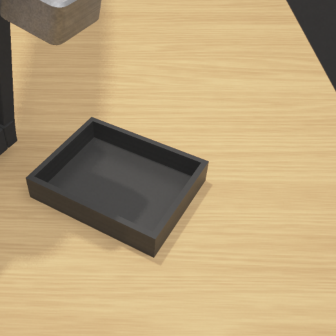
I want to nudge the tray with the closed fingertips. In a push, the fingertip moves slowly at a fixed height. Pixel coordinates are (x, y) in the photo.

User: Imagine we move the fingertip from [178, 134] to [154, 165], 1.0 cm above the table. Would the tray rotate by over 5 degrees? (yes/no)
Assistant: yes
